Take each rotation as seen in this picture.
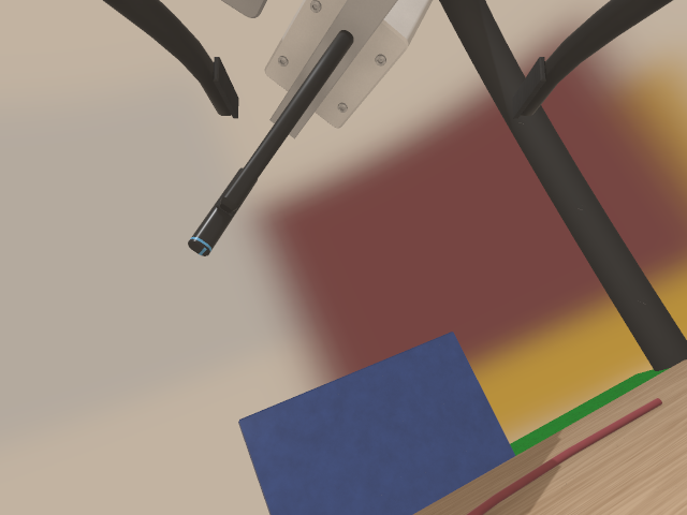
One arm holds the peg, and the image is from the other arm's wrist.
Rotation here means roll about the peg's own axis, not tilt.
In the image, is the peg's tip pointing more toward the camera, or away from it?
toward

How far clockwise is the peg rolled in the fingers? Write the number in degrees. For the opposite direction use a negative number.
3.3

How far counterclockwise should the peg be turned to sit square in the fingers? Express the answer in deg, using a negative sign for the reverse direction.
3.3
